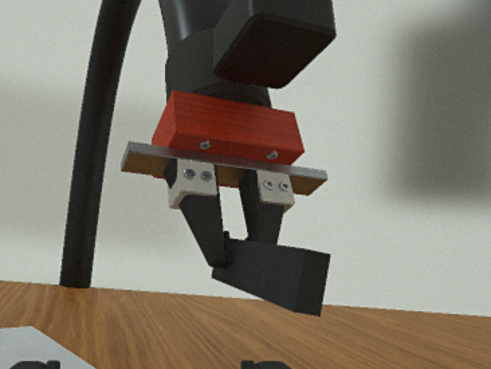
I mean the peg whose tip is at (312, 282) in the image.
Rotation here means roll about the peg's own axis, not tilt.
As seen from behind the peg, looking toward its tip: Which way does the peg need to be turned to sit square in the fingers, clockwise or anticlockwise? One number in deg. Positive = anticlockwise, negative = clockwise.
-6
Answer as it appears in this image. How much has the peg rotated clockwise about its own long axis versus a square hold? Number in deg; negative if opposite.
6
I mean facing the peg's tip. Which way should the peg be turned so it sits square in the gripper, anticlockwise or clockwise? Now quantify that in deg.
Anticlockwise, 6°
